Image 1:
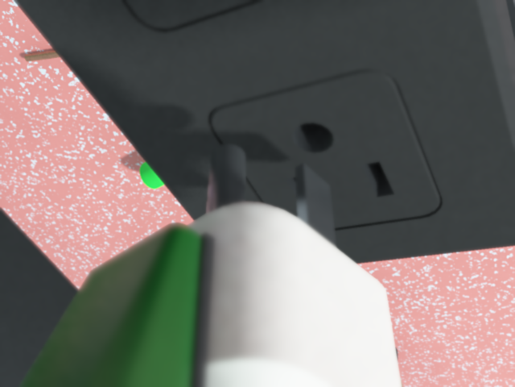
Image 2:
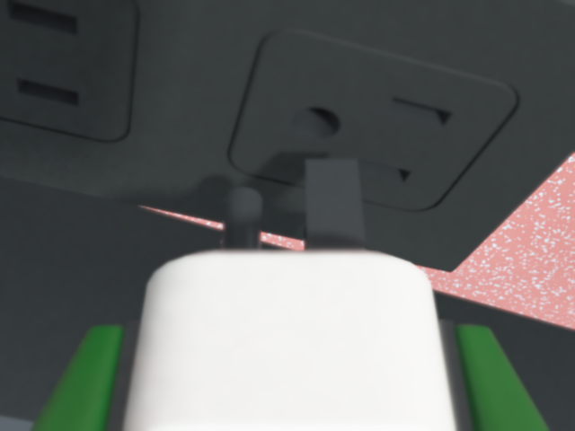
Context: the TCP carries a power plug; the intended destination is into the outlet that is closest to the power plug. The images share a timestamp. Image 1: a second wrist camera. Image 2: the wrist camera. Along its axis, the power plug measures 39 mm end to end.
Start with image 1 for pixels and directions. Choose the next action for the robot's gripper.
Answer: Swing the power plug's tail end 10° left and 3° away from the camera, pivoting on its tip. Twist it 15° clockwise, as seen from its tail end. Move the power plug 10.1 mm right and 1.8 mm away from the camera. Then push it straight in.
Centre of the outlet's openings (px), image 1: [327, 164]
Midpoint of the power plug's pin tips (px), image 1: [255, 176]
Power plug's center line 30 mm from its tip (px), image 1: [255, 372]
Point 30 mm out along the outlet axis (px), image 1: [299, 343]
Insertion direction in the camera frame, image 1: [0.18, -0.75, 0.64]
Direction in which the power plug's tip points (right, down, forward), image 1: [0.00, -0.75, 0.67]
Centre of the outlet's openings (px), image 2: [361, 134]
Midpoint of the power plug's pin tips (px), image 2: [289, 197]
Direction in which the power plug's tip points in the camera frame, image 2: [0.00, -0.75, 0.67]
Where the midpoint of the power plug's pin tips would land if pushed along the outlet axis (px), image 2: [294, 156]
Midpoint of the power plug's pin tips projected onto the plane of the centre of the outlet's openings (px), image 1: [264, 143]

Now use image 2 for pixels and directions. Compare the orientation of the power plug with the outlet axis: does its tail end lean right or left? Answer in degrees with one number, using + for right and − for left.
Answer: 6

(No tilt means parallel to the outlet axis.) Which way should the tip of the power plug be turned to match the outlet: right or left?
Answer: Right
